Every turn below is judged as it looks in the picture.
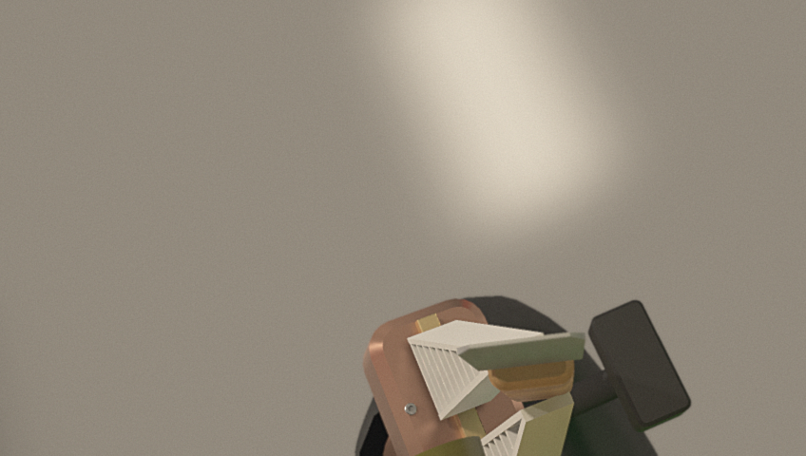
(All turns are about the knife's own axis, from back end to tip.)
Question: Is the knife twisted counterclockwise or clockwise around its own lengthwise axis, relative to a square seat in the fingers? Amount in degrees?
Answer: Clockwise, 16.3 degrees
